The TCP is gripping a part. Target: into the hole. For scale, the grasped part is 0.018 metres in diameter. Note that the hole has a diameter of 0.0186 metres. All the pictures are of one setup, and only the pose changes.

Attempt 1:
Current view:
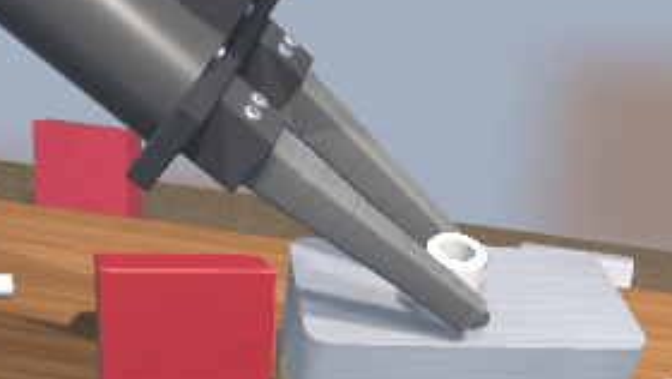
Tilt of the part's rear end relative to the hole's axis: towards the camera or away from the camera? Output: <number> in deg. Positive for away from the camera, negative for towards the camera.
-4
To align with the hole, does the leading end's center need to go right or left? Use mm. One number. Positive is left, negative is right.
-5.6
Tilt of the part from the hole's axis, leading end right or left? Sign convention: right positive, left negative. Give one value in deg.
-1
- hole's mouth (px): (461,312)
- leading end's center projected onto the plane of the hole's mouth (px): (443,311)

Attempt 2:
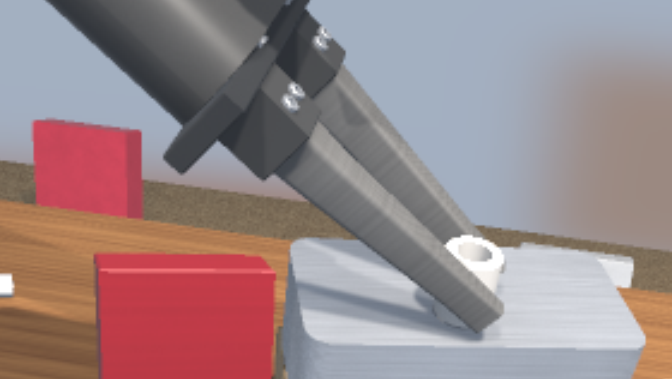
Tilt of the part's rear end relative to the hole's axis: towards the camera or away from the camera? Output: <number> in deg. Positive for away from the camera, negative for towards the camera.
-2
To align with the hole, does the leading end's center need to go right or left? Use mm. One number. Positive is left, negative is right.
-0.2
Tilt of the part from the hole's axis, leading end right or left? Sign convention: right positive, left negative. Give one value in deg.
0
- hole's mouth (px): (461,312)
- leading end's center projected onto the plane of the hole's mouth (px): (460,312)

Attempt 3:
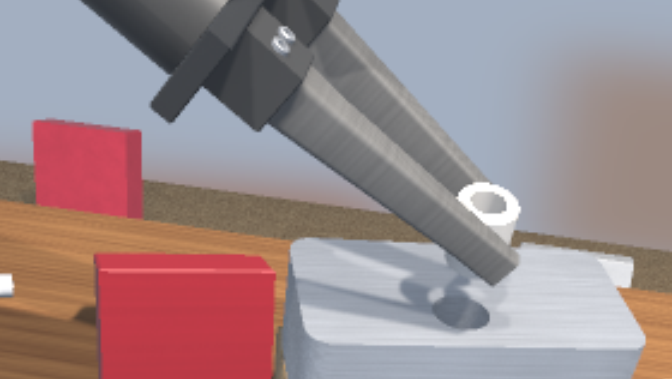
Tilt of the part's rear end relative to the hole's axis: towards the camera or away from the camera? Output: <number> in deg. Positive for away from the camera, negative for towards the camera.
-10
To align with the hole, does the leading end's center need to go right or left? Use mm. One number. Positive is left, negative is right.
0.0
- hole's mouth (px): (461,312)
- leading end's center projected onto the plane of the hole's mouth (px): (461,312)

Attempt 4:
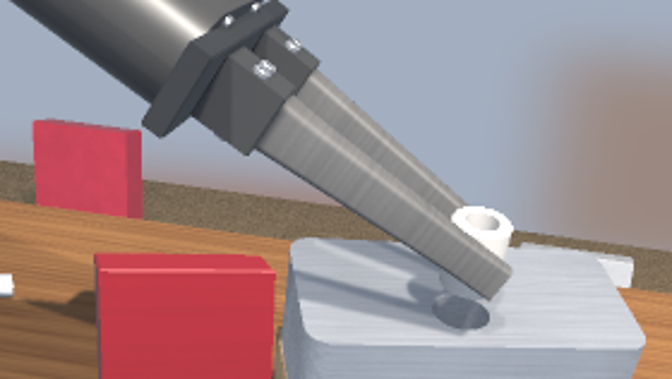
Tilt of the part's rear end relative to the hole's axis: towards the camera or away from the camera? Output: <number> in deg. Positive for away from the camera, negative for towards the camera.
0
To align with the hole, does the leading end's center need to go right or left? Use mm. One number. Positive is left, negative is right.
0.0
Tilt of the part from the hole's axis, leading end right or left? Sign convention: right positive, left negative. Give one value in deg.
0
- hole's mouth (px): (461,312)
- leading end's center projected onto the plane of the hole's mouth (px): (461,312)

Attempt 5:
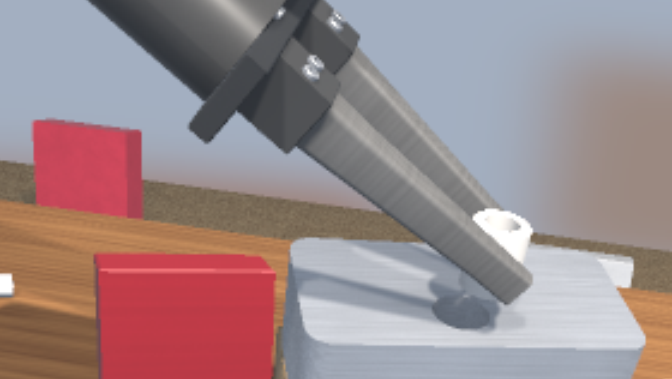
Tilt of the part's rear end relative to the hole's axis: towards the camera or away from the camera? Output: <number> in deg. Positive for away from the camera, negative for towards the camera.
3
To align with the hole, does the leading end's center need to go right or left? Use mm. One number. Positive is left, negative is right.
5.9
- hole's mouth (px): (461,312)
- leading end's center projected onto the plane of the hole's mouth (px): (480,311)

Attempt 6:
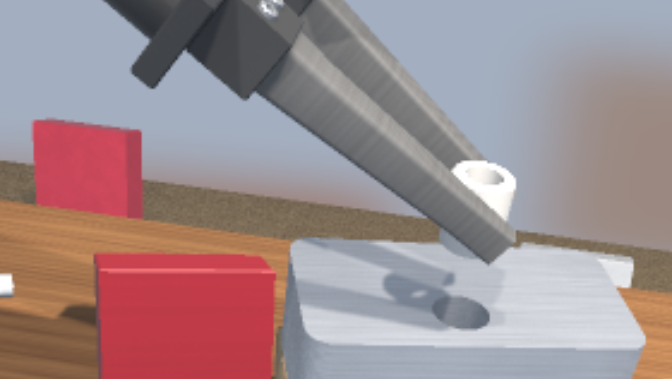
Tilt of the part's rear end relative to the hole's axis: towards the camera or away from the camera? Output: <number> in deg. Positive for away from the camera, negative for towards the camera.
0
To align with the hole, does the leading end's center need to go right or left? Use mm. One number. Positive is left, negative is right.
-2.4
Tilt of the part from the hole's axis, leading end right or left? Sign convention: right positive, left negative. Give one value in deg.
0
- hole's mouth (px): (461,312)
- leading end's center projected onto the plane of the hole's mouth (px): (451,320)

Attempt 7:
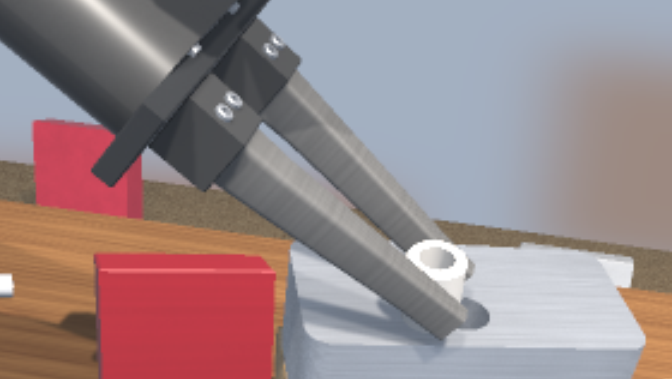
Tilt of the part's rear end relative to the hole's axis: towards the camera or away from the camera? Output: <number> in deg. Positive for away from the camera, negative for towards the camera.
-7
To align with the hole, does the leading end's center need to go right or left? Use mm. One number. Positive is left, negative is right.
-9.6
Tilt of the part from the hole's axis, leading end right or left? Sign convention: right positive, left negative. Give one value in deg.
3
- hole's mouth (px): (461,312)
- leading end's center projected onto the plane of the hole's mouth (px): (428,317)

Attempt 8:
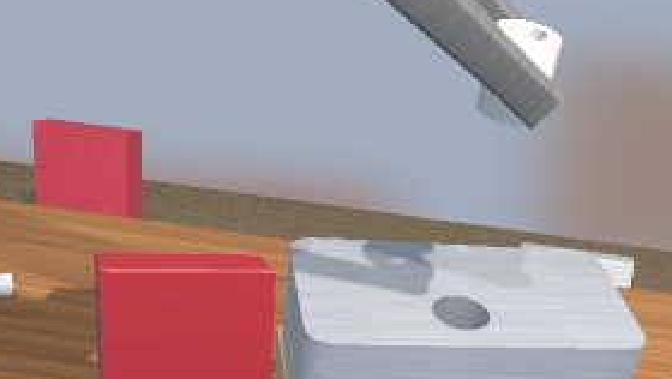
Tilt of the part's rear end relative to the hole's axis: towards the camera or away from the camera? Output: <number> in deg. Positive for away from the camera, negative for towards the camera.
0
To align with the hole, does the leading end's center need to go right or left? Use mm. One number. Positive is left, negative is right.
0.0
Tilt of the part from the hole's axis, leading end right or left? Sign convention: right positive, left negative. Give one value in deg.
0
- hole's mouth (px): (461,312)
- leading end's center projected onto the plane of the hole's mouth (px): (461,312)
